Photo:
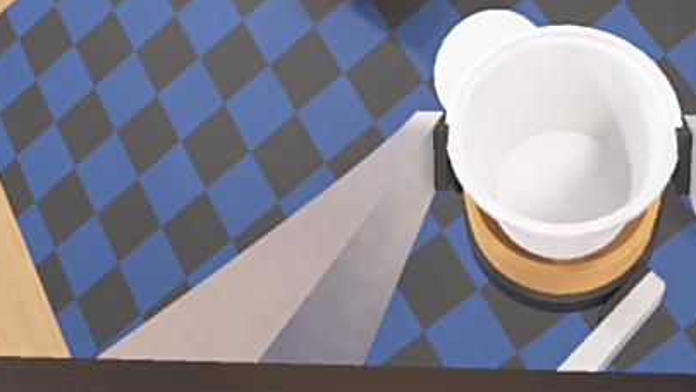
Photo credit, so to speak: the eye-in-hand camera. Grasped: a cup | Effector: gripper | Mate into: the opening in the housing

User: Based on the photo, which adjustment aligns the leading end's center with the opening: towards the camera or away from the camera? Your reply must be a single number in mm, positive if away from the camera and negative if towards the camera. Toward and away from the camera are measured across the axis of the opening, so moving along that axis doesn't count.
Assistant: 4.5
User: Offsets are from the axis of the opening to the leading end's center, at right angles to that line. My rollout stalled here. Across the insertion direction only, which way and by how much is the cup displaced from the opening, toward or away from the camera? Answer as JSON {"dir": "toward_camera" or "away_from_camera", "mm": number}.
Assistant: {"dir": "toward_camera", "mm": 4.5}
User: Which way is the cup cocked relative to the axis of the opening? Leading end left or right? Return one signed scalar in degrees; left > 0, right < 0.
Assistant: 0
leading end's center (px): [561, 191]
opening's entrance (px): [562, 179]
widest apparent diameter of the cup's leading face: 140 px
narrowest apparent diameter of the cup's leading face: 128 px
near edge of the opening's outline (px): [560, 265]
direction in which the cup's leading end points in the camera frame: [0.03, 0.49, 0.87]
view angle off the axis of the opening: 24°
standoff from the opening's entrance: 3.9 mm
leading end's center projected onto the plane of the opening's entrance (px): [561, 198]
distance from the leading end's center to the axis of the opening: 4.5 mm
